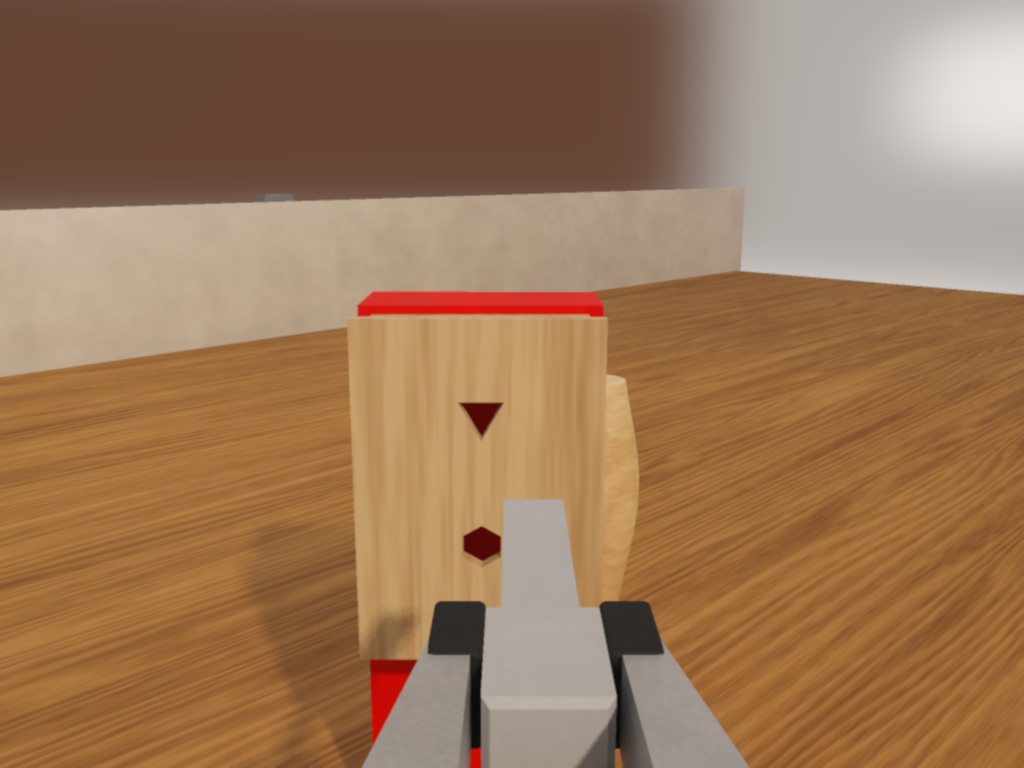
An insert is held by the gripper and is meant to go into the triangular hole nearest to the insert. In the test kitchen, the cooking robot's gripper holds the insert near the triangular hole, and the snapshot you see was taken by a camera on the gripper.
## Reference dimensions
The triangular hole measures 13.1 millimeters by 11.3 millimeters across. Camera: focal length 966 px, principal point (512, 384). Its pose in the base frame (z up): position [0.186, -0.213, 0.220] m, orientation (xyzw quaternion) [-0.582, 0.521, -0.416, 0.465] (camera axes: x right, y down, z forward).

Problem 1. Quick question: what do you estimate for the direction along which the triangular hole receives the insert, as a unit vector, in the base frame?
[0.99, 0.10, 0.00]
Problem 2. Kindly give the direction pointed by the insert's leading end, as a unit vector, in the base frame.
[0.99, 0.11, 0.00]
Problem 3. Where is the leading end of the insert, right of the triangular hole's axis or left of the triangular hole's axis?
Right
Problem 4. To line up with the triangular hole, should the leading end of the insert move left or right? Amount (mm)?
Left, 13.5 mm
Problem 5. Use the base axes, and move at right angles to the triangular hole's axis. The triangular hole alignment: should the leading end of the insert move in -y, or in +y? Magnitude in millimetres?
+y, 13.4 mm
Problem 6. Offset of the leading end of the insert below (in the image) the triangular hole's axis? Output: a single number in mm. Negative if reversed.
-1.8
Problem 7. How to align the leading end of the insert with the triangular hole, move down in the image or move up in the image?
Down
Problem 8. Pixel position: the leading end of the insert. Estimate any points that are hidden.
(533, 515)
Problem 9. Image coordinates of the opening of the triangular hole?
(480, 415)
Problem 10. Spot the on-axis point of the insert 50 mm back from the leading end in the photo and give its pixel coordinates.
(540, 638)
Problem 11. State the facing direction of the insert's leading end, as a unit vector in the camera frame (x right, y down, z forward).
[0.00, -0.22, 0.98]
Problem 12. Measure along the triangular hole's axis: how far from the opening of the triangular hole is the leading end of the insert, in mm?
Hard to tell when looking along the axis: probably 78 to 106 mm. A side view would settle it.
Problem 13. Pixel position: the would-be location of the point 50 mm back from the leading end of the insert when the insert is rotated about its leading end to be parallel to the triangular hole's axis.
(538, 638)
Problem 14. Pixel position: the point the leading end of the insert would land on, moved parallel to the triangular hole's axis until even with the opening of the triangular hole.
(528, 409)
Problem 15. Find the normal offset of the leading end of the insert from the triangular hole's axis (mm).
13.6 mm
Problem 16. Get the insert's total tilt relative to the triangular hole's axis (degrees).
0°
